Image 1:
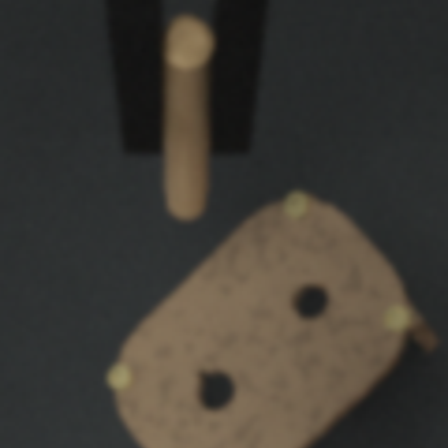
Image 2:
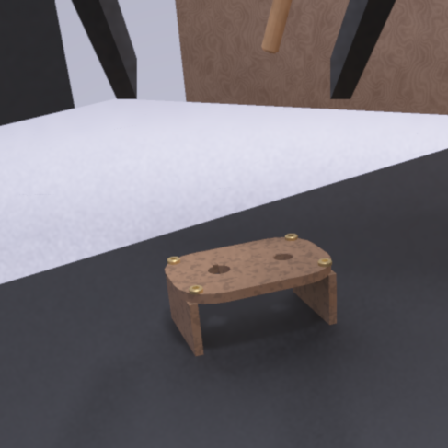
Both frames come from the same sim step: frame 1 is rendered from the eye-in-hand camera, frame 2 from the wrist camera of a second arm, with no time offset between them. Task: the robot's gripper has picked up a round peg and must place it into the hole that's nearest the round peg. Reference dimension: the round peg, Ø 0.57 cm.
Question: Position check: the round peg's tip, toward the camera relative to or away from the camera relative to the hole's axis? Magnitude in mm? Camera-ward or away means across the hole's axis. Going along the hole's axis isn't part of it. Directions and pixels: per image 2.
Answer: 3 mm toward
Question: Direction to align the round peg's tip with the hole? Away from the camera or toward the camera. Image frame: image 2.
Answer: away
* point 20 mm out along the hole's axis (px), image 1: (282, 273)
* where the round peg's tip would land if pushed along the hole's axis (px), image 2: (280, 259)
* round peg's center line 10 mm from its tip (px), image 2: (277, 18)
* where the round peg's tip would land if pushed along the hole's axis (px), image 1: (309, 318)
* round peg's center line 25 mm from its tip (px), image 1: (186, 136)
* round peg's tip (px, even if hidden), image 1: (186, 201)
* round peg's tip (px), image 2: (269, 51)
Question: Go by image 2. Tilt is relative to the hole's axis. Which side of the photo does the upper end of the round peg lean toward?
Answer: The right.
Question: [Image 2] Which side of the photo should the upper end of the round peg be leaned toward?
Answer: The left.
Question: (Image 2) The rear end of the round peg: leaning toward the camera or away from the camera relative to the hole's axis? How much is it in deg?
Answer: 7° toward
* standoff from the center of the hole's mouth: 71 mm
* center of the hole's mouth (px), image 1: (310, 301)
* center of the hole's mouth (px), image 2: (283, 256)
